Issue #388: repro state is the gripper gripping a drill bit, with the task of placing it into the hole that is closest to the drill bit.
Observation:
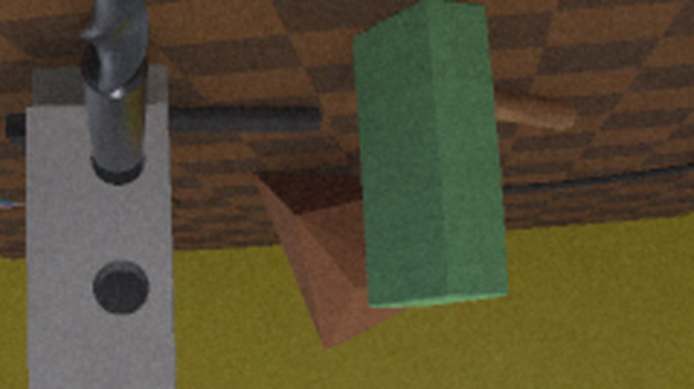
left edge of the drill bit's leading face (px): (96, 147)
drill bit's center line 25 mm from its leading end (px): (116, 115)
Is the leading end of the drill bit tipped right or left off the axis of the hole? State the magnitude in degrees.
0.2° right
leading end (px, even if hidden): (117, 147)
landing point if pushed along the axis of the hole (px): (118, 159)
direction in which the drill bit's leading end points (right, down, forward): [0.02, 0.28, 0.96]
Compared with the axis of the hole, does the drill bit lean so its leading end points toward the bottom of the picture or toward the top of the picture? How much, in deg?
4.1° down
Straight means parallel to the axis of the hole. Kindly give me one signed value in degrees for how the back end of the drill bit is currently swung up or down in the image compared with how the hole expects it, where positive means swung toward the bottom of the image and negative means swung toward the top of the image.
-4.1°
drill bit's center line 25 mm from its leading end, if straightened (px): (116, 124)
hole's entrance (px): (118, 158)
